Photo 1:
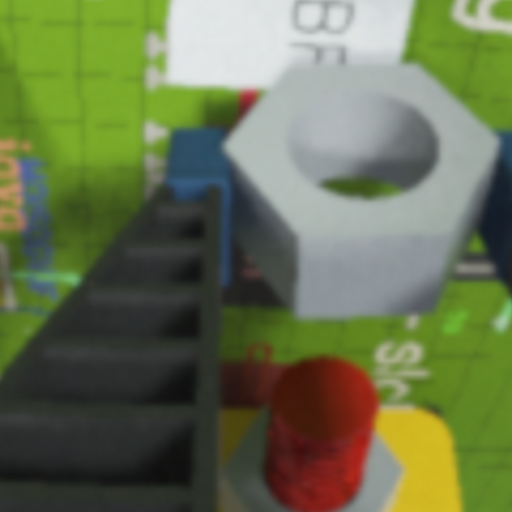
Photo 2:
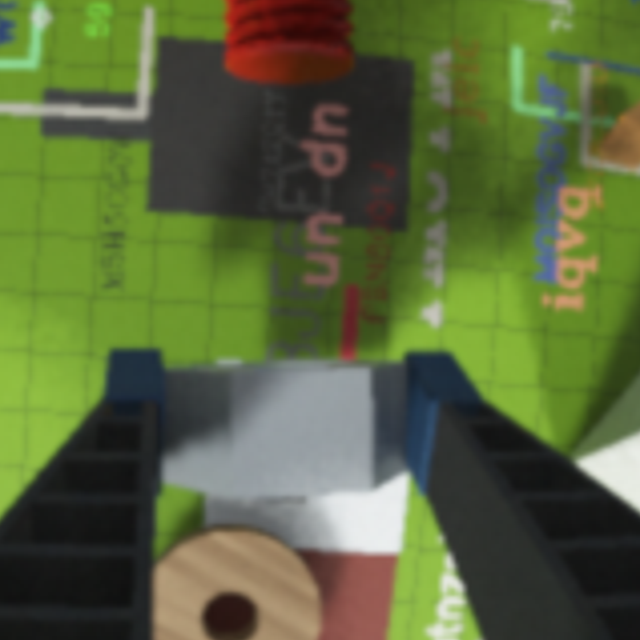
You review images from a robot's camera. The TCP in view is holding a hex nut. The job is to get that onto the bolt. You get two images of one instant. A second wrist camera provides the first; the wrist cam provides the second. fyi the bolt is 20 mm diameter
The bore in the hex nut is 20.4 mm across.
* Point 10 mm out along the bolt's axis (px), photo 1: (330, 365)
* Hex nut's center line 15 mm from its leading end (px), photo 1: (362, 153)
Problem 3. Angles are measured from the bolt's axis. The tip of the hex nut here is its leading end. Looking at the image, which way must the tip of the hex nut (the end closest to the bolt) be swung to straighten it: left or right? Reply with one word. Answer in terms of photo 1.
left
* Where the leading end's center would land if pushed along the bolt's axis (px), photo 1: (329, 394)
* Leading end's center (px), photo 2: (285, 363)
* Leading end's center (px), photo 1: (355, 227)
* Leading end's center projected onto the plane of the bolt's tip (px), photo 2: (284, 69)
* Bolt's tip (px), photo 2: (290, 68)
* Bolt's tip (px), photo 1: (325, 397)
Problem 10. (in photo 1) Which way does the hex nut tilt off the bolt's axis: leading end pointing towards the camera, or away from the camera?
Away
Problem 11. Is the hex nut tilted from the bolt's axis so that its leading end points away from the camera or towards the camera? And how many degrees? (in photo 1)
Away, 1.6°
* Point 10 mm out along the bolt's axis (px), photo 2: (291, 133)
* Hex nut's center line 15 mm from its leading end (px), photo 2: (287, 464)
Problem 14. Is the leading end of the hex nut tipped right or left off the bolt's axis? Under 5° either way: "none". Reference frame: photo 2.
none
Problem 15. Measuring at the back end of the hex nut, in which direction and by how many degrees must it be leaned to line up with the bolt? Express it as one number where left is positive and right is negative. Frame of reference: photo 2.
+2.3°
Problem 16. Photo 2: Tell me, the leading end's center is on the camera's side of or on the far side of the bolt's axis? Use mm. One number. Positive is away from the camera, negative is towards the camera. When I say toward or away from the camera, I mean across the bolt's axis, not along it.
1
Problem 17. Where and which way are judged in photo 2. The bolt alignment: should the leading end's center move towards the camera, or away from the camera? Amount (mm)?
Towards, 1 mm
